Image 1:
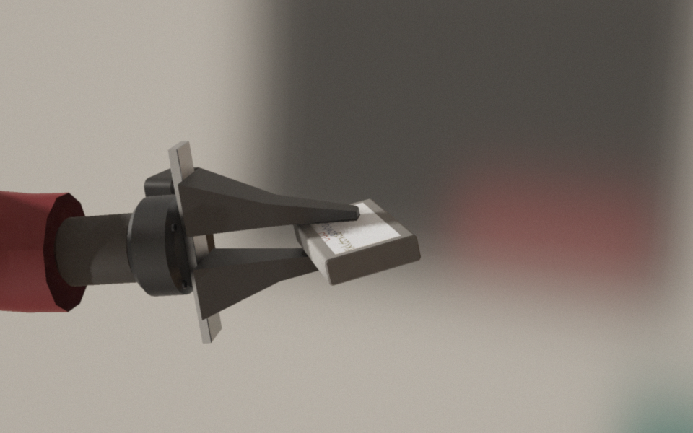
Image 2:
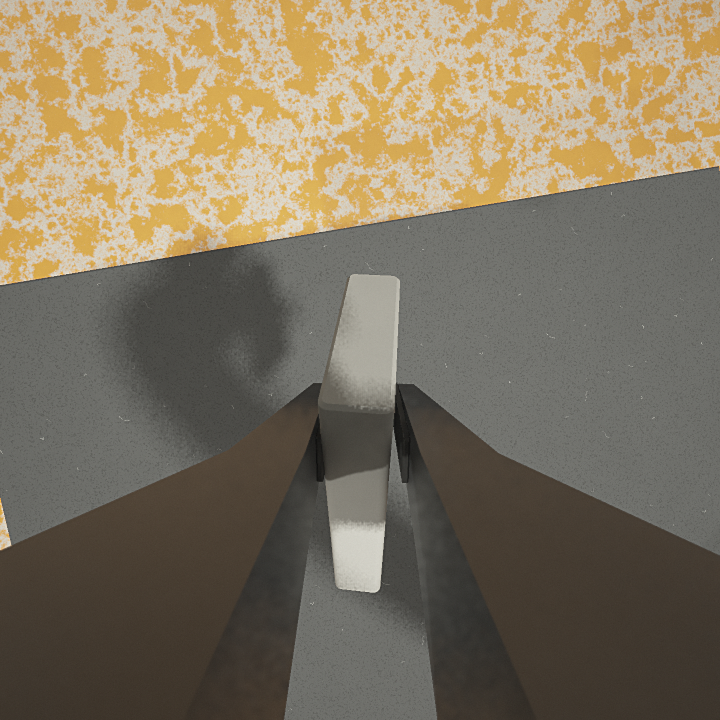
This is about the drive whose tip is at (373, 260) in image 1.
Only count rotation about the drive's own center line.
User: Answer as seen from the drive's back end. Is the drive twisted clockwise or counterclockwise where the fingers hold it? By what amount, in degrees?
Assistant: 5° clockwise
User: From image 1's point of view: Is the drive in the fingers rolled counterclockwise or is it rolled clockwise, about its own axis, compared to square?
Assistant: Counterclockwise
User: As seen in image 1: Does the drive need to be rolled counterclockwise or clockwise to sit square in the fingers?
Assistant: Clockwise
